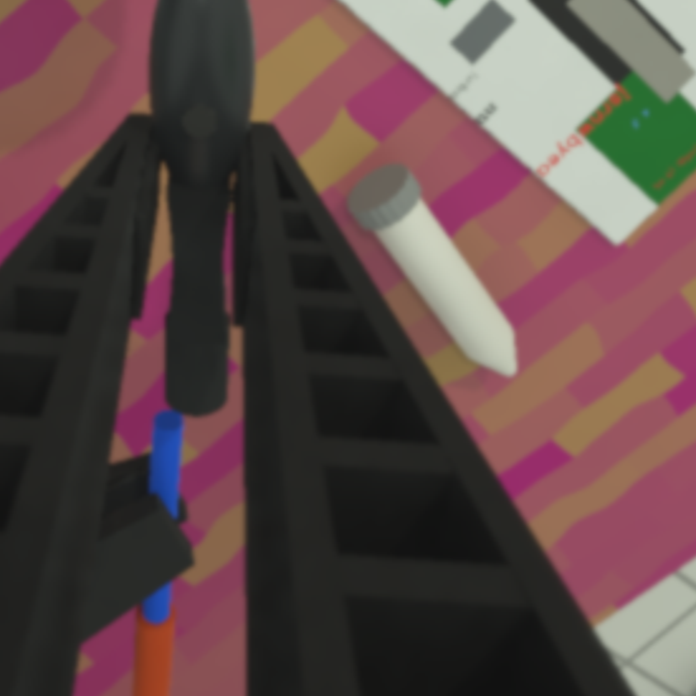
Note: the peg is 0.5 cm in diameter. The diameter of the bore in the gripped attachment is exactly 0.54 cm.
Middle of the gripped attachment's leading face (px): (195, 397)
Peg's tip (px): (168, 420)
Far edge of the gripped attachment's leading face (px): (196, 376)
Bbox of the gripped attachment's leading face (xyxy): [164, 376, 227, 418]
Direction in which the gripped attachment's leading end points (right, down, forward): [-0.02, 0.91, 0.41]
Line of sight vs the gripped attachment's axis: 51 deg
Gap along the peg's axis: 13.6 mm
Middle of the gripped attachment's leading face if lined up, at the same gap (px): (172, 352)
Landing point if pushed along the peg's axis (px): (190, 467)
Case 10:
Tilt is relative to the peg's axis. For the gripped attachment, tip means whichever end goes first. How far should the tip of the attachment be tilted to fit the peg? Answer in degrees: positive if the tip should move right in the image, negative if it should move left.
-3°
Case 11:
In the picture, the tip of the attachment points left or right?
right
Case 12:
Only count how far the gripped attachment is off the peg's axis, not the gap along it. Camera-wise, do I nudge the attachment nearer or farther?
farther
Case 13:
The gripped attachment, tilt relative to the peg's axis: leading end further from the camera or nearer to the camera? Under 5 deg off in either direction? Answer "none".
none
